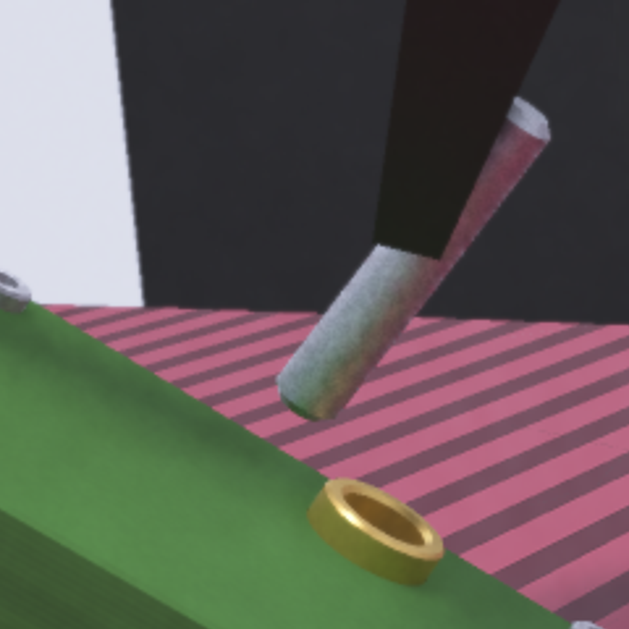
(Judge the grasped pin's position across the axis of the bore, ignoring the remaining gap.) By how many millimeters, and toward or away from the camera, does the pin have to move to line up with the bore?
7.6 mm toward the camera.
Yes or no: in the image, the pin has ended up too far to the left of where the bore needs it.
Yes
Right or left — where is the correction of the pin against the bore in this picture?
Right
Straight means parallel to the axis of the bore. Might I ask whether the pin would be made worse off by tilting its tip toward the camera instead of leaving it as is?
No
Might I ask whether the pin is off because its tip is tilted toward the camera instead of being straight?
No
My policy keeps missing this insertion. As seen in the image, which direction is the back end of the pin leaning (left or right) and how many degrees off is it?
Right, 3 degrees
